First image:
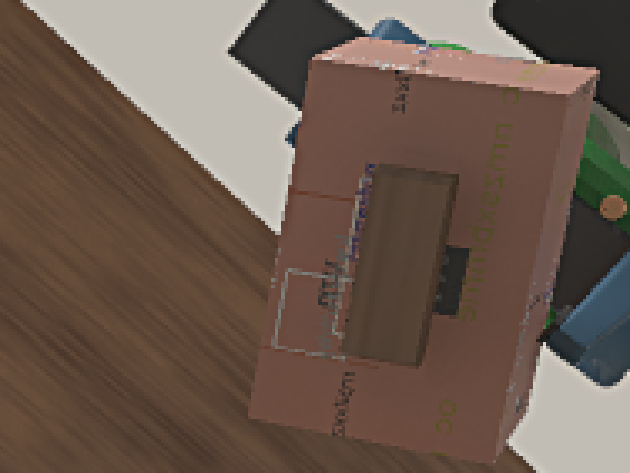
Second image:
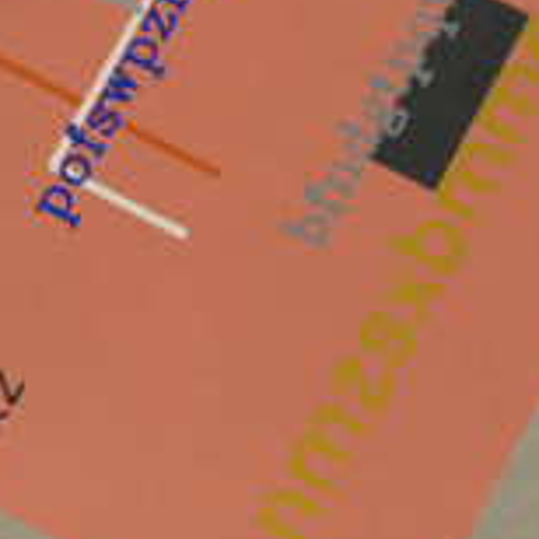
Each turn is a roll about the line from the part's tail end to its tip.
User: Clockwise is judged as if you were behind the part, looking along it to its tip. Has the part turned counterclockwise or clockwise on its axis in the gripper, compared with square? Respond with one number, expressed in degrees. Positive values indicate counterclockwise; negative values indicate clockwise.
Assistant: -29
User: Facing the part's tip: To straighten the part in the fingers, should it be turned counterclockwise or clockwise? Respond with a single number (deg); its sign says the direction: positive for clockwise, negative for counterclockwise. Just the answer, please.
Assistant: 29
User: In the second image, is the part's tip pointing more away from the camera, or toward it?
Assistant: Away
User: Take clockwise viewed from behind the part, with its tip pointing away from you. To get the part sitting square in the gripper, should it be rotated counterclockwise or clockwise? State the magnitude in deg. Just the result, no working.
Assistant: Counterclockwise, 29°
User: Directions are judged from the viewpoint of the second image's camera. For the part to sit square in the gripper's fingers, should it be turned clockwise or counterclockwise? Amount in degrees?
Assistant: Counterclockwise, 29°
